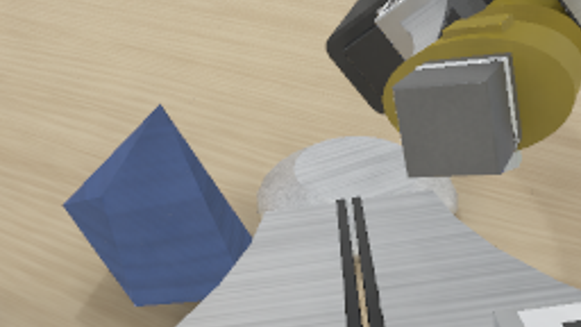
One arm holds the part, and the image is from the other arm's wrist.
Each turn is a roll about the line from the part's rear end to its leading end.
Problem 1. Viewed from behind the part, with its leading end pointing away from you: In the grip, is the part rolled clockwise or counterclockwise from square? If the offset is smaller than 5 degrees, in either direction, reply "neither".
Counterclockwise
